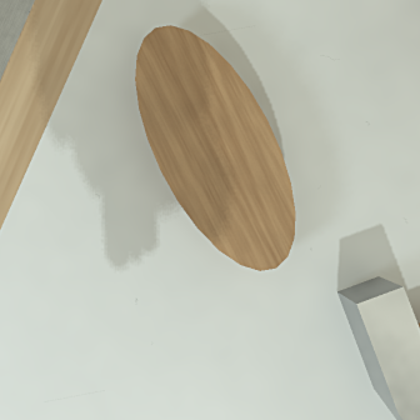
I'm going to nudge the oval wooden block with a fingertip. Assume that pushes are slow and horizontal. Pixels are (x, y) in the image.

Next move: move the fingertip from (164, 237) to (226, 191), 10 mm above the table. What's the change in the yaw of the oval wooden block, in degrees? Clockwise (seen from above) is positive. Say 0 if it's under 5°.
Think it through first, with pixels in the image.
In the image, it goes mostly right.
The center of mass is at (212, 147).
The push's line passes below the center of mass.
Pushing right, below the center of mass, turns it counterclockwise.
Answer: -24
